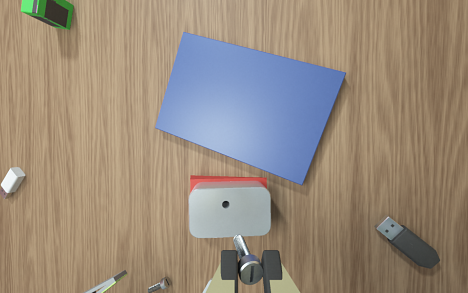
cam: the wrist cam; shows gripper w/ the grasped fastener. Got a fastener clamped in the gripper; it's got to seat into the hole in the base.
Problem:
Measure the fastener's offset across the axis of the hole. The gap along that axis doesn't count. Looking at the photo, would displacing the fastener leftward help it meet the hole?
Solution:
Yes

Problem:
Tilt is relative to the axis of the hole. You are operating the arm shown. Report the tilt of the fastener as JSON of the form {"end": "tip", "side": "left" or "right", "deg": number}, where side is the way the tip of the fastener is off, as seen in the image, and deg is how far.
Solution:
{"end": "tip", "side": "left", "deg": 8}

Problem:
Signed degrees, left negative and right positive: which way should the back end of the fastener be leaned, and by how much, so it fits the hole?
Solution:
-8°

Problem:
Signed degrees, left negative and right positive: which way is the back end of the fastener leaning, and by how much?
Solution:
+8°

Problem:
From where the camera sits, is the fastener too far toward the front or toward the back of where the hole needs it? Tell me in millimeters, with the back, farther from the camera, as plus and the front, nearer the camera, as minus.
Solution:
+2 mm

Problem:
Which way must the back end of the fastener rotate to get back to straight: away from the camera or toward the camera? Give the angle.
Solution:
Toward the camera, 7°

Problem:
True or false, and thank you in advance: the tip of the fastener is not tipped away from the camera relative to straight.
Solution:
True

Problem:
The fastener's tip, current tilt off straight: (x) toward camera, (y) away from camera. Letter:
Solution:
x
